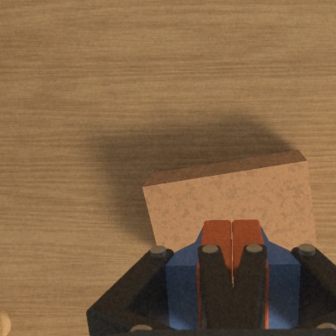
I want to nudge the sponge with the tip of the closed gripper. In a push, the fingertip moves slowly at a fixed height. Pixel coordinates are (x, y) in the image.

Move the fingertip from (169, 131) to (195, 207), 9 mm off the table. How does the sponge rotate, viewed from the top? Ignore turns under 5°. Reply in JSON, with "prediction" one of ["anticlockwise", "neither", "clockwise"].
{"prediction": "anticlockwise"}
